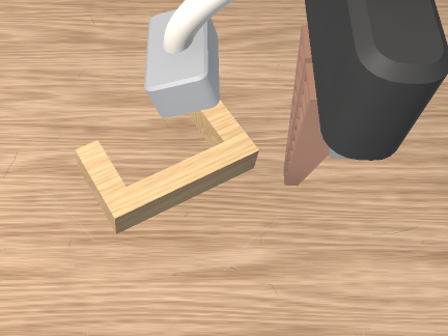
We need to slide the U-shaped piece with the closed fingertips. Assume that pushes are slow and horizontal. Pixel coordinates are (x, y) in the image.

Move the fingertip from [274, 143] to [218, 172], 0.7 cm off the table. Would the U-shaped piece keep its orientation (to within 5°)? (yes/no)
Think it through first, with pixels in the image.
In the image, it goes mostly left.
The center of mass is at [172, 167].
The push's line passes below the center of mass.
Pushing left, below the center of mass, turns it clockwise.
Answer: no
